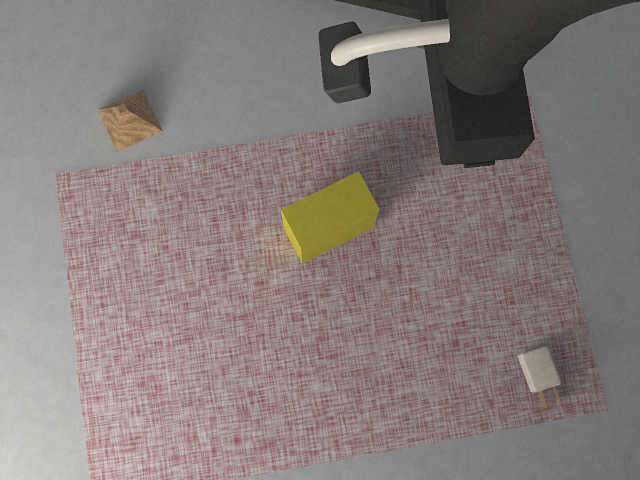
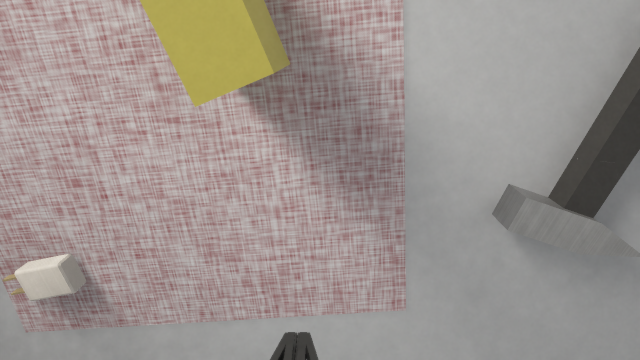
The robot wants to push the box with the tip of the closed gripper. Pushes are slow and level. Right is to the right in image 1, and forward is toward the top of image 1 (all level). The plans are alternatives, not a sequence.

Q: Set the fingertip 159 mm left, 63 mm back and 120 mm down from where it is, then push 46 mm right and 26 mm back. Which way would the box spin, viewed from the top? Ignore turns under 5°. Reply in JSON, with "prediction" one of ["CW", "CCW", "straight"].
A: {"prediction": "CCW"}

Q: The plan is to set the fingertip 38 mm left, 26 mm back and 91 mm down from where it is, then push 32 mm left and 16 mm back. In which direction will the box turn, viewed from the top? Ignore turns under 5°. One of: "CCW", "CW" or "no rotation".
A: no rotation
